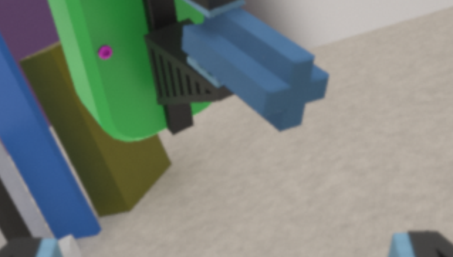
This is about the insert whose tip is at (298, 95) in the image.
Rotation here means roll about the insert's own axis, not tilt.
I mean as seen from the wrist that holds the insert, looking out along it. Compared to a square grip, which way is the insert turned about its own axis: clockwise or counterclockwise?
Counterclockwise
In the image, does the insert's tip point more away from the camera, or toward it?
Toward
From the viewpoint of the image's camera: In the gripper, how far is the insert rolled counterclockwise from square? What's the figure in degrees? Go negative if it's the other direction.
-13
